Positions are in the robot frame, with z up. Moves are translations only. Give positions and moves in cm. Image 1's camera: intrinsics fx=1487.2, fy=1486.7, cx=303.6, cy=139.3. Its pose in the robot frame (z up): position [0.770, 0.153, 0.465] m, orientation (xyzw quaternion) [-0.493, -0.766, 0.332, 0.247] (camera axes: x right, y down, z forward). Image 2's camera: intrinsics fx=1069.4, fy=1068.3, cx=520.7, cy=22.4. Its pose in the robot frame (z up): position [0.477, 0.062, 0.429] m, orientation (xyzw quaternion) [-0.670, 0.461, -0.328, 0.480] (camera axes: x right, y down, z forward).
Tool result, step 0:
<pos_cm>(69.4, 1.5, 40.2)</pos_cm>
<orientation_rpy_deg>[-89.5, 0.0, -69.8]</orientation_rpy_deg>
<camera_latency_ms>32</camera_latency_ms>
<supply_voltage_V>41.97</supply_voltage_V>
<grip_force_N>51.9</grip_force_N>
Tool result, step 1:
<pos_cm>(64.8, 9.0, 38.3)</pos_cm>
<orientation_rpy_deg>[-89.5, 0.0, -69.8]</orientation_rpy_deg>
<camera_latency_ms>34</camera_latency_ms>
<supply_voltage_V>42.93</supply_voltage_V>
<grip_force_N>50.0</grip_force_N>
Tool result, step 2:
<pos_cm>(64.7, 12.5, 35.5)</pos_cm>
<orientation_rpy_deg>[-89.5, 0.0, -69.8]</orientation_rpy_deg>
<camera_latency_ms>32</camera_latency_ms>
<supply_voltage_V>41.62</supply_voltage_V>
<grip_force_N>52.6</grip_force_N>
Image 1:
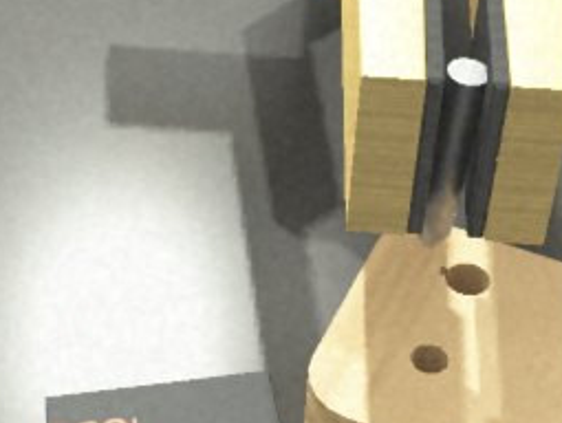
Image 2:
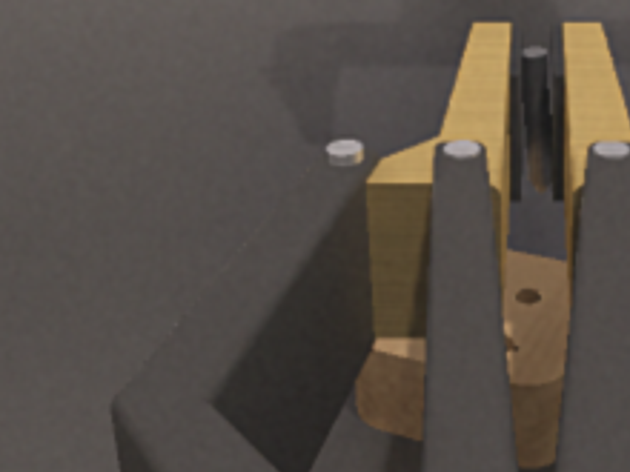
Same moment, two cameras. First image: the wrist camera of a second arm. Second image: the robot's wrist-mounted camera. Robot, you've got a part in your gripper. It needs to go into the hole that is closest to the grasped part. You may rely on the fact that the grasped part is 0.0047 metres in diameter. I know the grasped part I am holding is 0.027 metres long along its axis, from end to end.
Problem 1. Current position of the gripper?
(64.7, 12.5, 35.5)
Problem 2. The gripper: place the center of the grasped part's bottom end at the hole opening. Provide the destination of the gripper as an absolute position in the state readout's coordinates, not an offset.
(64.6, 12.7, 33.3)
